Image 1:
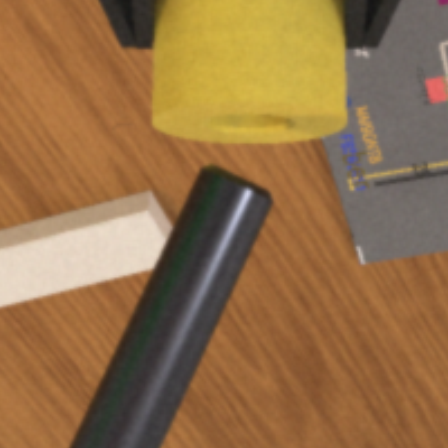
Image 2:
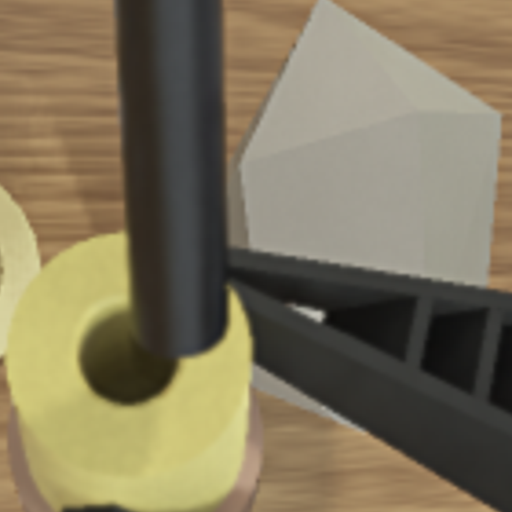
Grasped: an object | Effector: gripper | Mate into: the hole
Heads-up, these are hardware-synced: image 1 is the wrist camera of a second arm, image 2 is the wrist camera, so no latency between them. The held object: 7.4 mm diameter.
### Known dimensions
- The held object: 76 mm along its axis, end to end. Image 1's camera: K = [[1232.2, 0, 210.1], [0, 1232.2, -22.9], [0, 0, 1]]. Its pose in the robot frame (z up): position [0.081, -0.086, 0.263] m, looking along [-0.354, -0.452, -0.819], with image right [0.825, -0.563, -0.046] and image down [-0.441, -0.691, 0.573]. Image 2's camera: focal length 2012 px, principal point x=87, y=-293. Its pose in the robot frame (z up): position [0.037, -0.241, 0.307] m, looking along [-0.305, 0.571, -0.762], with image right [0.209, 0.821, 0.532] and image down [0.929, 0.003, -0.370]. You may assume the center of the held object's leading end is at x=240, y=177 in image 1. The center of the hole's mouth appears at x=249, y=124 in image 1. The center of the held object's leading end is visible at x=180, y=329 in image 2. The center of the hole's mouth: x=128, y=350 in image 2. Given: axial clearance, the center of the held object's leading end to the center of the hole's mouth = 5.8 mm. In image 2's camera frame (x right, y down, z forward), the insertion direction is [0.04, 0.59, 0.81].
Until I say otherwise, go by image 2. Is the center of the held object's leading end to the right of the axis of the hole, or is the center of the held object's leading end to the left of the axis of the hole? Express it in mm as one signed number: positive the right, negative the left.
4.0
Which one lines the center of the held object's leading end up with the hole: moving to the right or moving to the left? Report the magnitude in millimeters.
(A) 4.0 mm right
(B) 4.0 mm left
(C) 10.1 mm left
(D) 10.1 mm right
B
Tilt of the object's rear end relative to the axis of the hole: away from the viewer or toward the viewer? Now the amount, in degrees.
27° away
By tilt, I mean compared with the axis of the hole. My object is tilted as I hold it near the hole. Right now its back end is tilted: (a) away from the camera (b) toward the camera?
a
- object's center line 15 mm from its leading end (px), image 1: x=169, y=331
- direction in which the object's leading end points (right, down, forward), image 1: [0.43, -0.89, 0.15]
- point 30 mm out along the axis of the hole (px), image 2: x=115, y=197
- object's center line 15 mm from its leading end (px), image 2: x=174, y=169
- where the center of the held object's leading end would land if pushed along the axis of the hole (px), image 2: x=180, y=354
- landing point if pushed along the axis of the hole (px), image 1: x=240, y=114
